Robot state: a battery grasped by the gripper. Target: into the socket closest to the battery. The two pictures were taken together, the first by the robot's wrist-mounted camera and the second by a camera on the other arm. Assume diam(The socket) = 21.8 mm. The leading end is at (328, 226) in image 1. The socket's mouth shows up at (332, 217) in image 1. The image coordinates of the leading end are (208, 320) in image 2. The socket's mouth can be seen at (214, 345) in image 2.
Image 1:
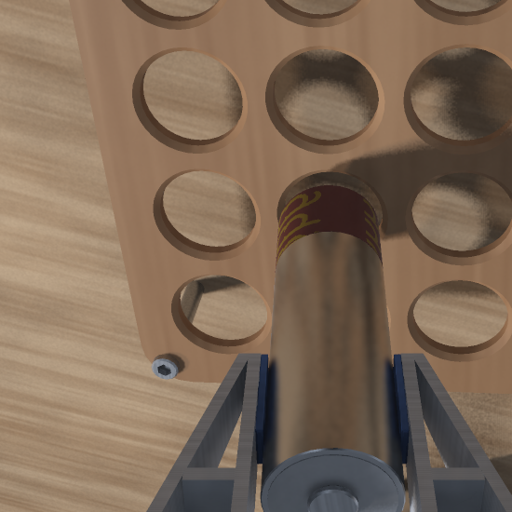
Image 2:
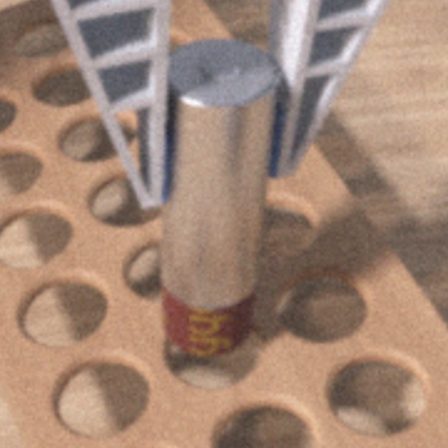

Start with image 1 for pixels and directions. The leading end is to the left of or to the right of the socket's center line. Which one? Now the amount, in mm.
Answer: left, 0.4 mm
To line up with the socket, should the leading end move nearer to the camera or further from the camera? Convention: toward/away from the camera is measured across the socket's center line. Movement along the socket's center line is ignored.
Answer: further
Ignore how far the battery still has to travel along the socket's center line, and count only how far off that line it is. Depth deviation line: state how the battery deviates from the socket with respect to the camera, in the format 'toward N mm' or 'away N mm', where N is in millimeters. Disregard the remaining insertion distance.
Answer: toward 2.3 mm
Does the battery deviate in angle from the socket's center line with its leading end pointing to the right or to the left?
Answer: left
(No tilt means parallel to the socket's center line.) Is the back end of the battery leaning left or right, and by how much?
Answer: Right, 6.7°
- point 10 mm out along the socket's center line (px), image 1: (327, 244)
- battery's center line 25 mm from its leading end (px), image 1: (329, 302)
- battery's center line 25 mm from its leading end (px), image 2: (211, 244)
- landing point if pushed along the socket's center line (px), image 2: (210, 338)
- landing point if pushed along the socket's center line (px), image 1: (331, 208)
